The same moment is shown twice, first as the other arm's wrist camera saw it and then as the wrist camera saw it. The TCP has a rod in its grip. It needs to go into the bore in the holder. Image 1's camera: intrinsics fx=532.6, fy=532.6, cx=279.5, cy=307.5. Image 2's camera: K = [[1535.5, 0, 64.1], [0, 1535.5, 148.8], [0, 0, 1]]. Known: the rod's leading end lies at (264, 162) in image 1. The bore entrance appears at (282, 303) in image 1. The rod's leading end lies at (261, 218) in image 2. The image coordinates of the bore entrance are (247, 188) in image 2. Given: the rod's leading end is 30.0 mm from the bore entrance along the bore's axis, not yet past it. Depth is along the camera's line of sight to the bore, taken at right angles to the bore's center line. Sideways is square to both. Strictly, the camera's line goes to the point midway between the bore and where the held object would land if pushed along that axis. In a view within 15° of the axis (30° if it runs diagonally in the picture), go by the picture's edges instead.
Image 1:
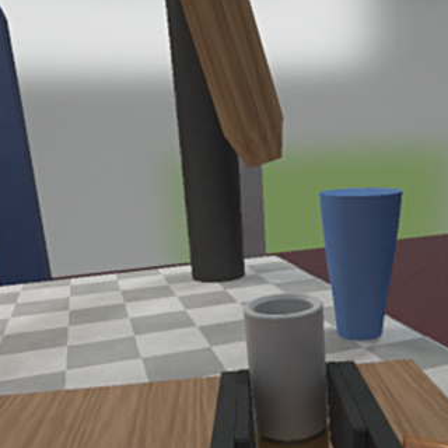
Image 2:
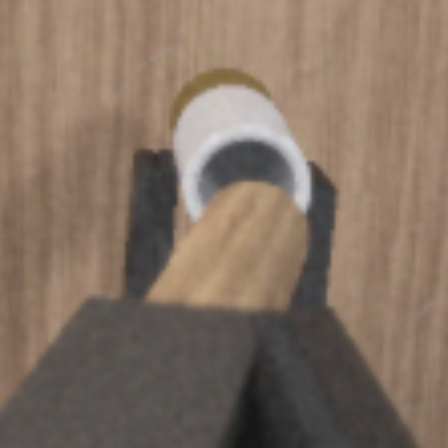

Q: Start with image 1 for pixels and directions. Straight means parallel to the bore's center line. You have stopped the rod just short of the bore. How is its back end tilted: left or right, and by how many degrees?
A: Left, 13°
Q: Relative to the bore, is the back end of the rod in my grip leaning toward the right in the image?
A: No
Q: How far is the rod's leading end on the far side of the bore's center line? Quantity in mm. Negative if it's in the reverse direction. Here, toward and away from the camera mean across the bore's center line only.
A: 4
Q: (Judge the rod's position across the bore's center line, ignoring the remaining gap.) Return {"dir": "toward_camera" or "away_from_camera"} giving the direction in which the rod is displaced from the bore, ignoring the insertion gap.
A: {"dir": "away_from_camera"}
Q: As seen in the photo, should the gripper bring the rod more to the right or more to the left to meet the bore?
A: It should bring it more to the right.
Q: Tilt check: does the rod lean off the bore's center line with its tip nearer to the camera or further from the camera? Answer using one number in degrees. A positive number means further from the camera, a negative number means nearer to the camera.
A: 1
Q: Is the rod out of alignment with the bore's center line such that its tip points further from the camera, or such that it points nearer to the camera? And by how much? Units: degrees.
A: further, 1°
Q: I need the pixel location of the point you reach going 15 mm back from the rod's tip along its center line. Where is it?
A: (242, 89)
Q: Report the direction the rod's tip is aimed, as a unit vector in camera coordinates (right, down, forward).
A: [0.29, 0.90, 0.31]
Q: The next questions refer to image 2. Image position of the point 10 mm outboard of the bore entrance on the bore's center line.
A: (254, 208)
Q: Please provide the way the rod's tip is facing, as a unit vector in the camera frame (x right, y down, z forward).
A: [0.25, -0.22, 0.94]
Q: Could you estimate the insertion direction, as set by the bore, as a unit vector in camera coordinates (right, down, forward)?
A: [0.02, -0.23, 0.97]
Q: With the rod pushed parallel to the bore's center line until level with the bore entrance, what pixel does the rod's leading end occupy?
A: (239, 158)
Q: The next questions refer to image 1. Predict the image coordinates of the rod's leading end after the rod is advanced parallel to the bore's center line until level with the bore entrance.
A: (274, 298)
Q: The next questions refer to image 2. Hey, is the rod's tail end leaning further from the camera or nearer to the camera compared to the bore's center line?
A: nearer
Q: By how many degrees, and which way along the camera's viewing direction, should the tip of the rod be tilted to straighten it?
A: 5° toward the camera
